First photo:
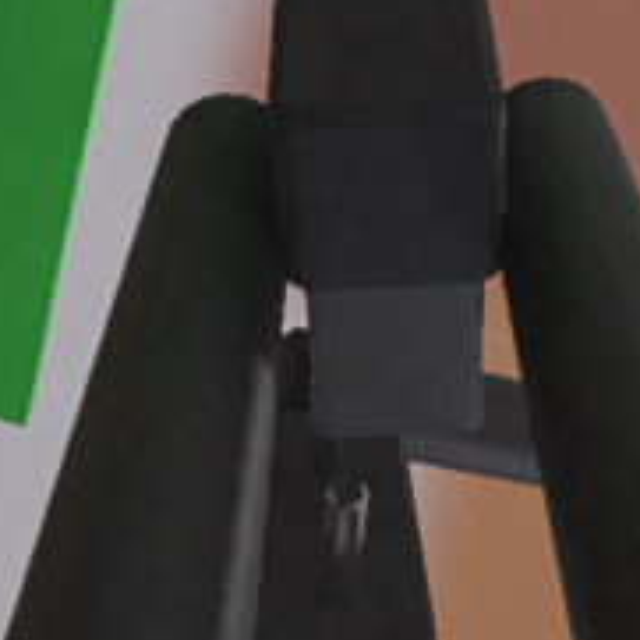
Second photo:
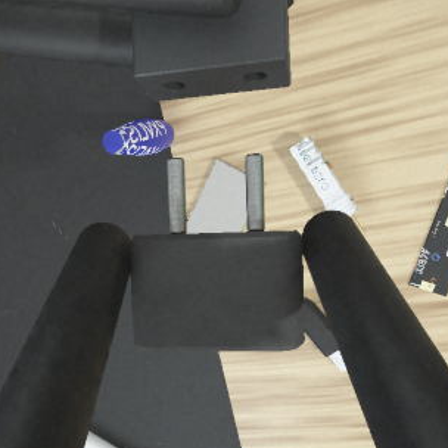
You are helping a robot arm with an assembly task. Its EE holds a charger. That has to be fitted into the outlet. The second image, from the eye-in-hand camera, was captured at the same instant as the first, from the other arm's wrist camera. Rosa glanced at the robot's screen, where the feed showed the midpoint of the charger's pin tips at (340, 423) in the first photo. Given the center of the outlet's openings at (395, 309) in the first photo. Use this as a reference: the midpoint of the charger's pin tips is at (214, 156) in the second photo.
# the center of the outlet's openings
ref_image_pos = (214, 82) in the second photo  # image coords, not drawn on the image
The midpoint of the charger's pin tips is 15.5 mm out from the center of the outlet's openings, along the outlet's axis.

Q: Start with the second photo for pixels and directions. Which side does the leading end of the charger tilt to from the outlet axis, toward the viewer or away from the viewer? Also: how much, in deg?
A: 9° toward

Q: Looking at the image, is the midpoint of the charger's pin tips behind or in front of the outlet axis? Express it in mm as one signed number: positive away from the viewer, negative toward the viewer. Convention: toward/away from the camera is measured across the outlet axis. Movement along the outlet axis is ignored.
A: 6.8

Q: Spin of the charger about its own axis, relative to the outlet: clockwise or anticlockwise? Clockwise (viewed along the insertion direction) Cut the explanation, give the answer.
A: clockwise

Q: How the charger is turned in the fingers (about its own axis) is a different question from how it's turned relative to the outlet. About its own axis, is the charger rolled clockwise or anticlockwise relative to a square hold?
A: anticlockwise

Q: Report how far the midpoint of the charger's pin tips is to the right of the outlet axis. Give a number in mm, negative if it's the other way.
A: -0.3
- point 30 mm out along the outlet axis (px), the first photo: (404, 492)
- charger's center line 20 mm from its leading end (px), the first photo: (326, 538)
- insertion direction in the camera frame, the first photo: [-0.04, -0.77, -0.64]
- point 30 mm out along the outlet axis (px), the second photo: (217, 210)
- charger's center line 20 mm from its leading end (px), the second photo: (217, 239)
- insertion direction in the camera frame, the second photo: [-0.02, -1.00, 0.09]
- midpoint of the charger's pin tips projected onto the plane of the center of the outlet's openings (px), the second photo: (212, 94)
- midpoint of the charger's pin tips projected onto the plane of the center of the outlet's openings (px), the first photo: (331, 323)

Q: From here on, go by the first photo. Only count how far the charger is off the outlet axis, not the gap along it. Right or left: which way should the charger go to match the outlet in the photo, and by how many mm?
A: Right, 6.7 mm
